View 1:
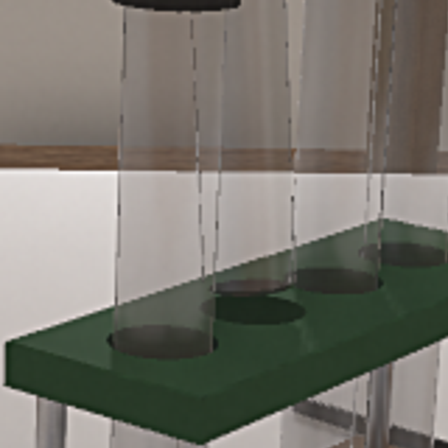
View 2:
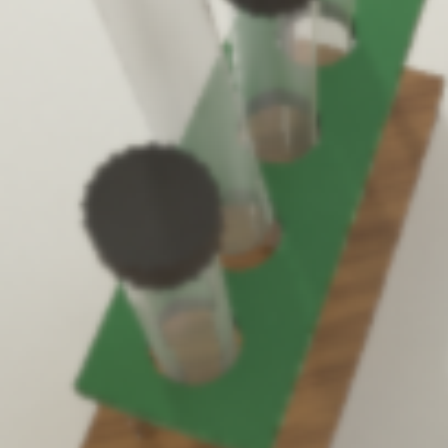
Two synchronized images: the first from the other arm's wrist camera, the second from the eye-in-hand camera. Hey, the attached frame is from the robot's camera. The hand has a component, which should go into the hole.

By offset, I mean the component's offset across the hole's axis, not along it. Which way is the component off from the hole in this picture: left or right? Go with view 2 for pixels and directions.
left

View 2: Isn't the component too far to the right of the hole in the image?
No

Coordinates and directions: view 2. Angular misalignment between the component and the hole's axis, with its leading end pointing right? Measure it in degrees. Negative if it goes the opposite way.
6

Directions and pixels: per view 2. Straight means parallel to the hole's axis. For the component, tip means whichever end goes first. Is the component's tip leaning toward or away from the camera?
It's leaning toward the camera.

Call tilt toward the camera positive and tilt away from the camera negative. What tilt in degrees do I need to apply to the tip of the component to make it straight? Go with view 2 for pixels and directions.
-4°
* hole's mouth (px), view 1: (253, 309)
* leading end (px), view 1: (249, 287)
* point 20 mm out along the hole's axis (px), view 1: (258, 195)
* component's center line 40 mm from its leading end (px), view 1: (240, 51)
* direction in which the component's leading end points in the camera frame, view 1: [0.04, 0.98, 0.19]
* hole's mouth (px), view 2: (238, 228)
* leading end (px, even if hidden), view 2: (232, 220)
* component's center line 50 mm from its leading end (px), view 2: (181, 81)
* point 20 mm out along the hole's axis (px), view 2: (231, 185)
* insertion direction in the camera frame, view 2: [0.00, 0.61, 0.79]
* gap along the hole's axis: 4 mm
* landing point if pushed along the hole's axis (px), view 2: (234, 228)
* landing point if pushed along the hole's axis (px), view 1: (248, 308)
